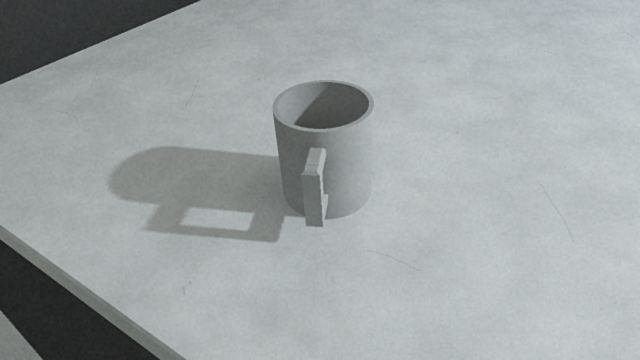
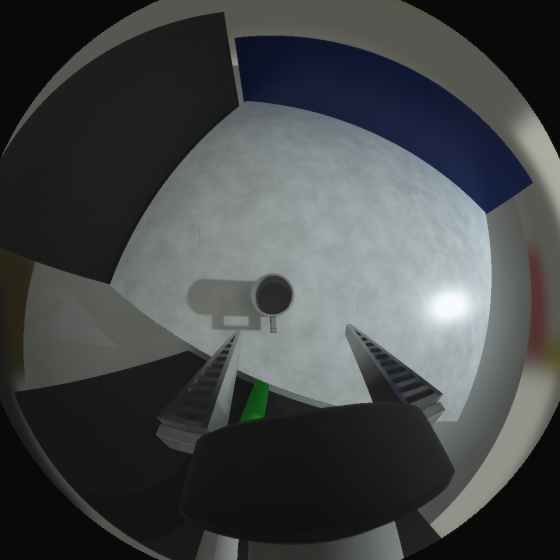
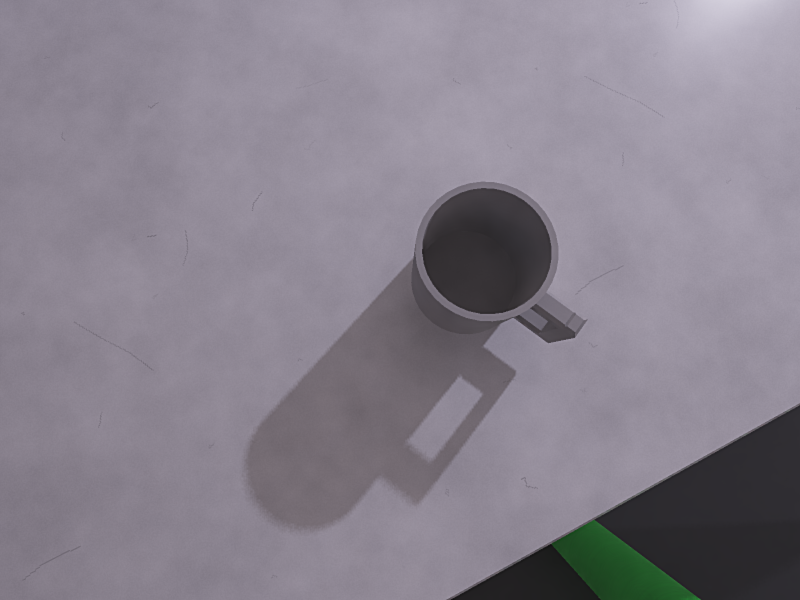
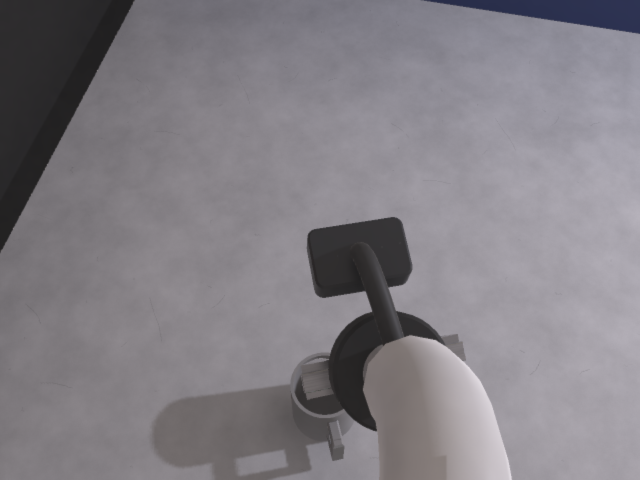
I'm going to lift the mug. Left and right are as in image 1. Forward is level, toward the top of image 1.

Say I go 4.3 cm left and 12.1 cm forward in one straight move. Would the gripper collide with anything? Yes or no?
No
